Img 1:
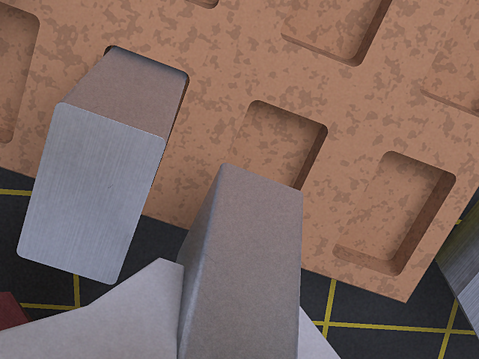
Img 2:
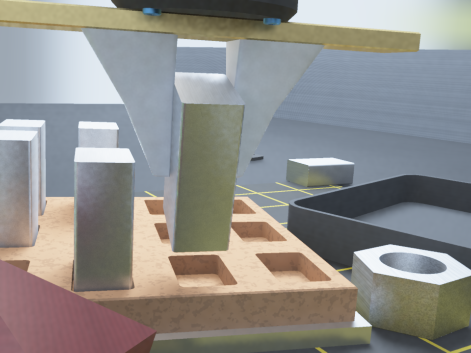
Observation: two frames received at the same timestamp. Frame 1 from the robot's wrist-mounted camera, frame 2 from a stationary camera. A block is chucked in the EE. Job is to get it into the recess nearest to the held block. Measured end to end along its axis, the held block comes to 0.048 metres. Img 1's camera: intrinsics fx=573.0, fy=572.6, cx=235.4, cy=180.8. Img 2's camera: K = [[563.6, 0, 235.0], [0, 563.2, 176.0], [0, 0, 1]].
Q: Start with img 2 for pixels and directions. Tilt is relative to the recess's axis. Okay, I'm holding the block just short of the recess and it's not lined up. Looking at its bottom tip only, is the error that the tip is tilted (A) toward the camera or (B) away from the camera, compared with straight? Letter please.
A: B

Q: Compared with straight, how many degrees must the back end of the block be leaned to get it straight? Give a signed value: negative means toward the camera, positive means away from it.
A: +15°

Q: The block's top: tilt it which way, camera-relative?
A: Away from the camera.

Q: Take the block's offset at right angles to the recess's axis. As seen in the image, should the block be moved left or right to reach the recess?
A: Right

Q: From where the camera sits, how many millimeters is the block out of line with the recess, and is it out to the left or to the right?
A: 3.0 mm, to the left

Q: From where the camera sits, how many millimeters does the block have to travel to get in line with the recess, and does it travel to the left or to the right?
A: 3.0 mm, to the right

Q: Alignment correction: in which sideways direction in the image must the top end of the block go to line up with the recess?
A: Left

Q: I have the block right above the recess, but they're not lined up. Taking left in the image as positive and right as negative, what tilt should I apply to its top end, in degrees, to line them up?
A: 2°

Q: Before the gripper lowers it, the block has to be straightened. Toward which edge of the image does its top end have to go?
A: Left

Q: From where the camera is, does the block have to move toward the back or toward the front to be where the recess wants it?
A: back

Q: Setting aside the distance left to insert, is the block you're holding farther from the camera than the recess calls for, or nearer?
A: Nearer
